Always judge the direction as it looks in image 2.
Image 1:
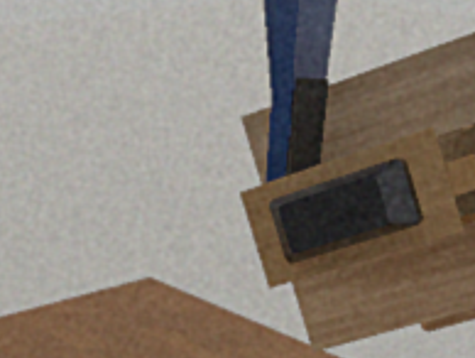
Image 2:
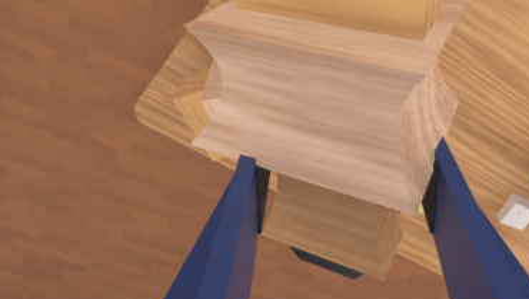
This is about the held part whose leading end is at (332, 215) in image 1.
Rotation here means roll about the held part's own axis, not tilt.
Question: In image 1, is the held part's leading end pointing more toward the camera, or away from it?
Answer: toward
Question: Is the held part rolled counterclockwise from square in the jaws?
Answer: no
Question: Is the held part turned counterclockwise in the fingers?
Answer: no
